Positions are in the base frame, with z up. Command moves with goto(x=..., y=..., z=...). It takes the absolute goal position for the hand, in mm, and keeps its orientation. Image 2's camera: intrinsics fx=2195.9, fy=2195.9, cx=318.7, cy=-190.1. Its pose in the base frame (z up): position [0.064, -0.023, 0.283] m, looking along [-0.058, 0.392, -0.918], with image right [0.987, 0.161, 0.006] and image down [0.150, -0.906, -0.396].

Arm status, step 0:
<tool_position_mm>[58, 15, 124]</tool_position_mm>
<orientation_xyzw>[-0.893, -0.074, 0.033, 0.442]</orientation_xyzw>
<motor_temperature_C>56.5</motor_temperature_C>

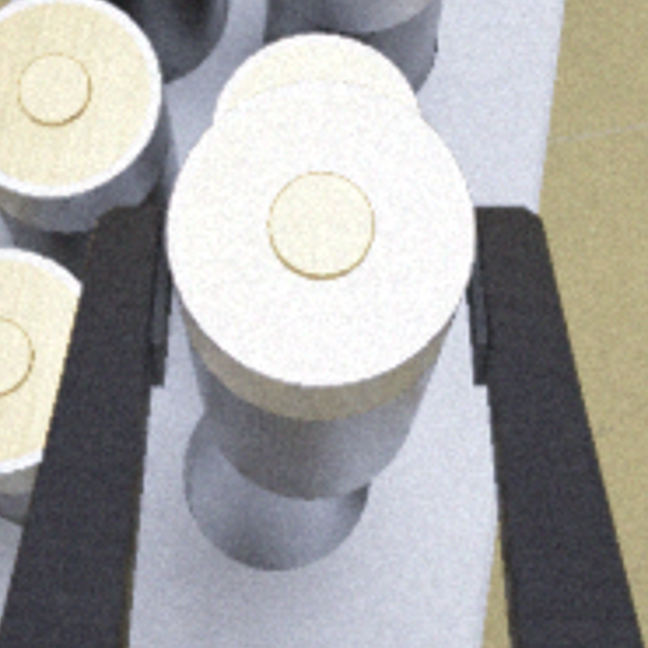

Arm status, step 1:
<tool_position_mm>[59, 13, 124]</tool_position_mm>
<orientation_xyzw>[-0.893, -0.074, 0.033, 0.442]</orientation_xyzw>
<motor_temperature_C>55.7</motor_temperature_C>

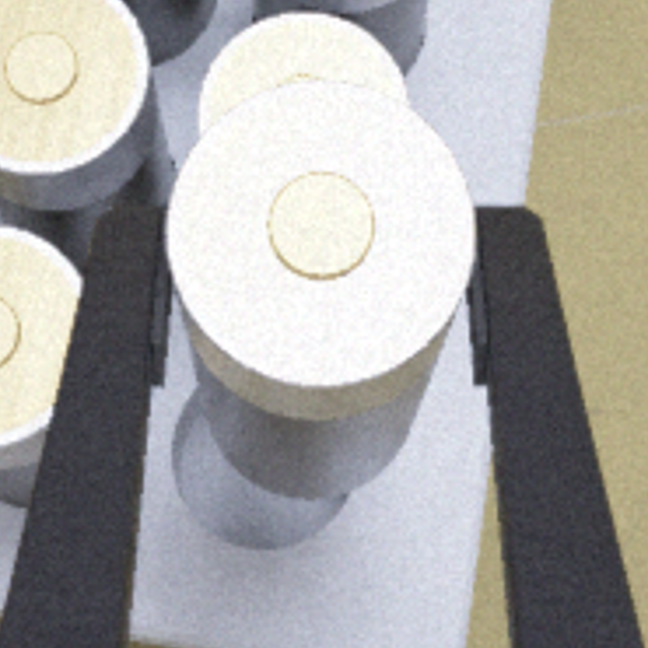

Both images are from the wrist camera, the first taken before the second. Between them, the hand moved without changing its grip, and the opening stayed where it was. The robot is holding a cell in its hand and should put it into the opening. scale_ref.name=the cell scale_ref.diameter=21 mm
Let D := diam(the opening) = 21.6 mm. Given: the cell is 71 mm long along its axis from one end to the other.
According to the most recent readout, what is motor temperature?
55.7 C

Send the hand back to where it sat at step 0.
goto(x=58, y=15, z=124)
